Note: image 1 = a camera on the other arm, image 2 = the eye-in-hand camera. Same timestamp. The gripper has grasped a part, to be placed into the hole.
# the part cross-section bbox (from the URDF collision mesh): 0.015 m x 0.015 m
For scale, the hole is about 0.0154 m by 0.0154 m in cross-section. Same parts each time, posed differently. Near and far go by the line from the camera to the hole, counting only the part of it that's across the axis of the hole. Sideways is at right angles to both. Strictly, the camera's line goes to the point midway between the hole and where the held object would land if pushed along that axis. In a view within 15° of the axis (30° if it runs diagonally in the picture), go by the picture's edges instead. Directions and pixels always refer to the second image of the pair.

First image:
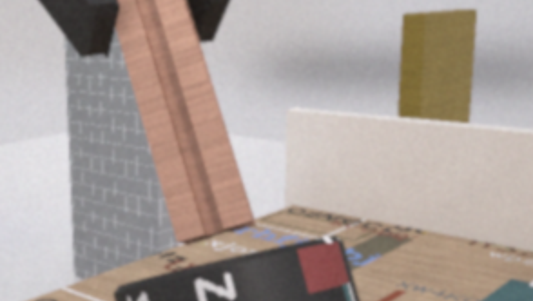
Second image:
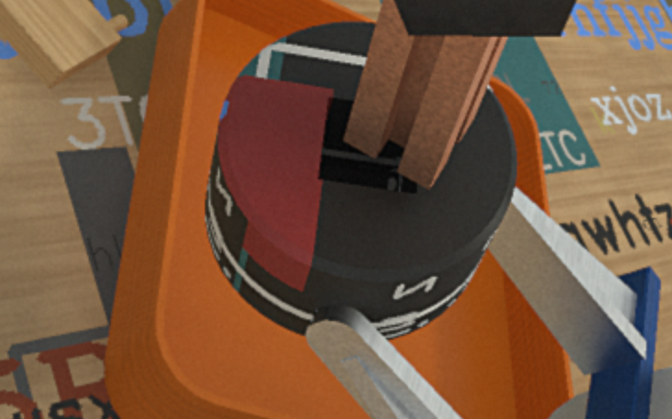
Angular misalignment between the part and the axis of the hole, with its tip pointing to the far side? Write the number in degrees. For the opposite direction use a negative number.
2
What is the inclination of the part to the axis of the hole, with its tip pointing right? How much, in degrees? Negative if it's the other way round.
1
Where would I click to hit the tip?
[409, 129]
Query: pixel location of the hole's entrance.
[371, 144]
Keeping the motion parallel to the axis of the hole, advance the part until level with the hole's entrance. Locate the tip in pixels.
[402, 149]

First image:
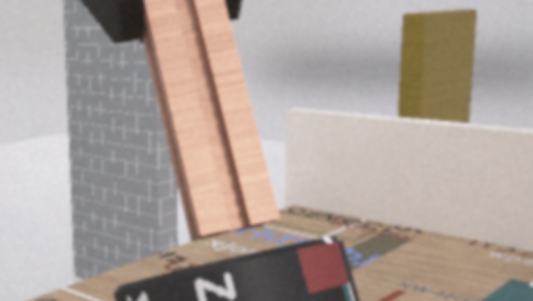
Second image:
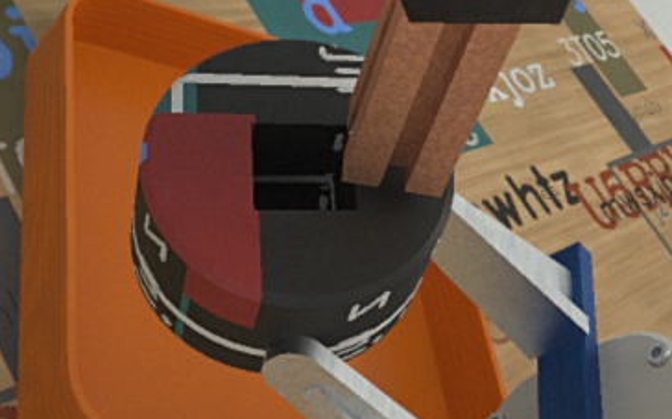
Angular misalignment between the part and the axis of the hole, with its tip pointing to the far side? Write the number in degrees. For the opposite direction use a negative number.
0
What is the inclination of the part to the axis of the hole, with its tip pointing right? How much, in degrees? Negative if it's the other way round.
-1
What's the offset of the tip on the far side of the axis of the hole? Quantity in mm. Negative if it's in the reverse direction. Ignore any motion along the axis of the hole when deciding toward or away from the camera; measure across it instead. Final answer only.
4.6
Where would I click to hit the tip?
[394, 147]
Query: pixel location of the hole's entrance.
[303, 165]
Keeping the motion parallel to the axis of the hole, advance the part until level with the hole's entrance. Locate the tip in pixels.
[387, 166]

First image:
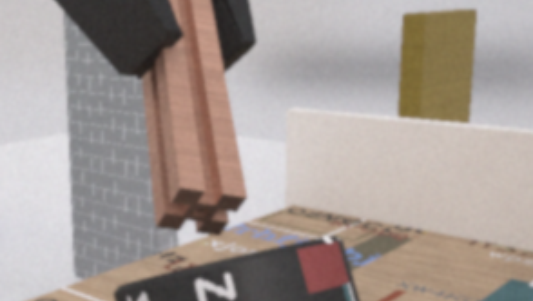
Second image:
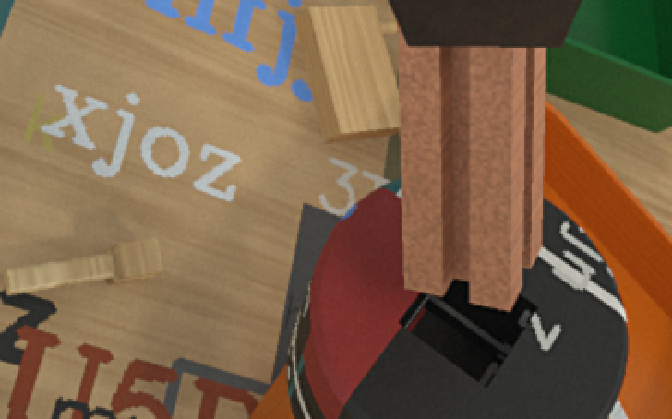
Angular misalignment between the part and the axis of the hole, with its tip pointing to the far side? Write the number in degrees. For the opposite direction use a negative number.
-18
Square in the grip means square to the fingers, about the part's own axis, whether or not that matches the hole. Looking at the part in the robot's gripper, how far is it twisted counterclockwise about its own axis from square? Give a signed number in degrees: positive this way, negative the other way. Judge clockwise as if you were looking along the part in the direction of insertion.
-18
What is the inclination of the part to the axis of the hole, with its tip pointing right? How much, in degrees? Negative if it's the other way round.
24
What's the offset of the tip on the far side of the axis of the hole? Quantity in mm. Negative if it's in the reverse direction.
0.2
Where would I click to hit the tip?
[474, 266]
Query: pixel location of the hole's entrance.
[469, 314]
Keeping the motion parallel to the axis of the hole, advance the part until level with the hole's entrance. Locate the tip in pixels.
[454, 303]

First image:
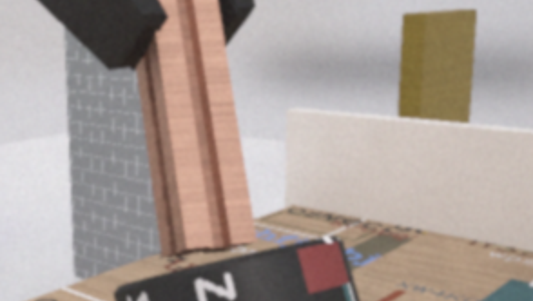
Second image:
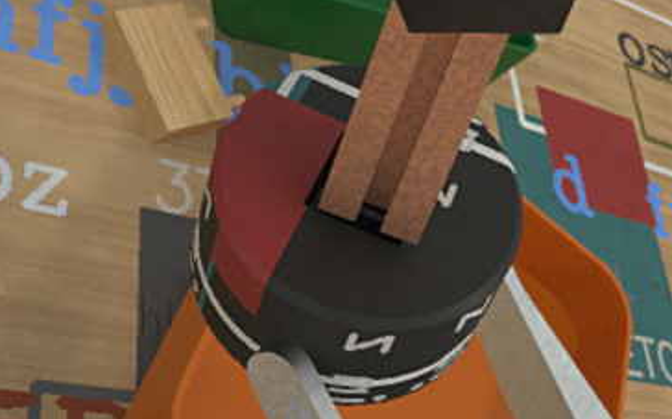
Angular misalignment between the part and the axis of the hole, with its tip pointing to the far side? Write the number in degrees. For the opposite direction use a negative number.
-6
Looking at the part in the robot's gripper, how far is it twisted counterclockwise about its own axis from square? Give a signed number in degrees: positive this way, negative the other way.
-13
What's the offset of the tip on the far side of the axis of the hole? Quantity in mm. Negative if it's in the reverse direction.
-2.0
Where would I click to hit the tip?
[380, 189]
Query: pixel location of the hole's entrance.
[369, 187]
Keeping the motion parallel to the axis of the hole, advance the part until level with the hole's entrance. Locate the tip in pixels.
[375, 201]

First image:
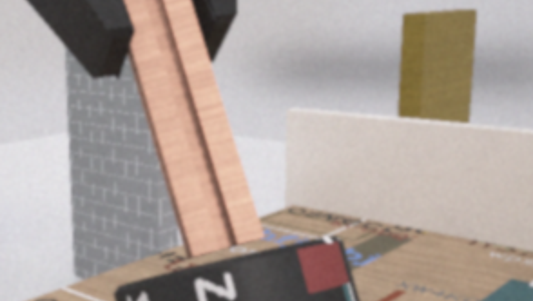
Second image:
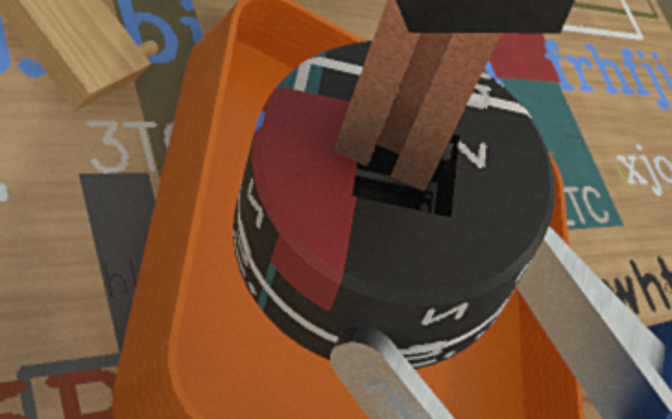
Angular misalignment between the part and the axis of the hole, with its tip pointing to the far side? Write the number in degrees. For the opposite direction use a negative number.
3
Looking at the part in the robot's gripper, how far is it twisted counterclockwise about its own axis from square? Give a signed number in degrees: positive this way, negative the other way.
-16
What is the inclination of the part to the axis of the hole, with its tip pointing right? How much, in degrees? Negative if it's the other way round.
-1
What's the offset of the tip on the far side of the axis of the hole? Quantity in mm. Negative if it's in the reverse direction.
2.6
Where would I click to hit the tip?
[395, 132]
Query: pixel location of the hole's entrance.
[407, 164]
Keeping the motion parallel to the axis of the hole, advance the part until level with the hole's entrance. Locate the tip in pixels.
[391, 143]
